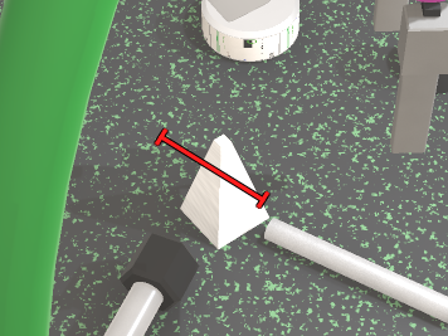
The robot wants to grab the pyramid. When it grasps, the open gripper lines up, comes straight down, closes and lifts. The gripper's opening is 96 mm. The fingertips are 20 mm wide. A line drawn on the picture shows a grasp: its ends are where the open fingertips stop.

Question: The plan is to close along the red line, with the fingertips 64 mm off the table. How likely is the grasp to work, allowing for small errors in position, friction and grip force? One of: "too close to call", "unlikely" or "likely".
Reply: likely
